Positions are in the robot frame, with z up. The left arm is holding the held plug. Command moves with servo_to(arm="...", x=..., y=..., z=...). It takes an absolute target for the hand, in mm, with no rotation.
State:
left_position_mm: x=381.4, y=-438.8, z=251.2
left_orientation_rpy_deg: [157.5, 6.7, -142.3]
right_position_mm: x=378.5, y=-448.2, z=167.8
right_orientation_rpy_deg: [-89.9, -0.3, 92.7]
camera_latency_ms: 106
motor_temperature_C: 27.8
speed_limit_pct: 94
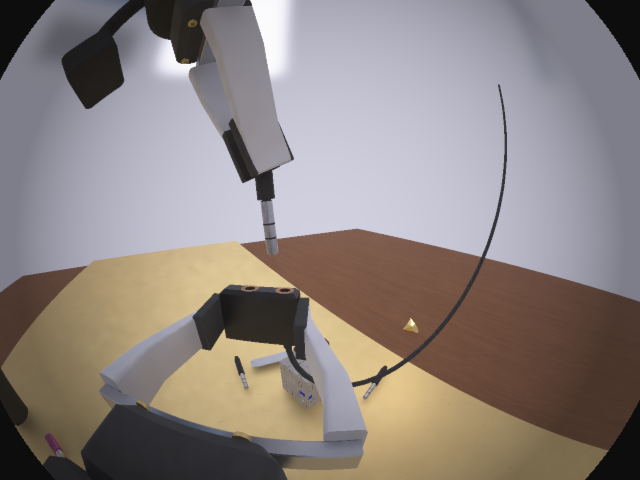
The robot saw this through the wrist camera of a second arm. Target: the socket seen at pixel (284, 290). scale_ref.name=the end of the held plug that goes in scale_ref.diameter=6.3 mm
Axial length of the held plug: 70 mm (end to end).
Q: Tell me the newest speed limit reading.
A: 94%

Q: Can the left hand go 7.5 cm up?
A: servo_to(arm="left", x=381.4, y=-438.8, z=326.2)
